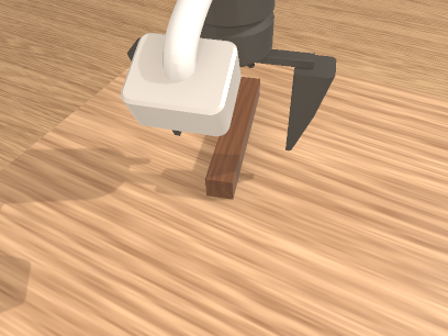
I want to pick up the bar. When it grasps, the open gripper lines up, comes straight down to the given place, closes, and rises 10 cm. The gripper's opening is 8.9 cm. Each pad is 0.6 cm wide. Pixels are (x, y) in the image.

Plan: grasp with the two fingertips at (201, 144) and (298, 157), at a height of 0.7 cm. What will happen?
It's held firmly, and lifts cleanly.
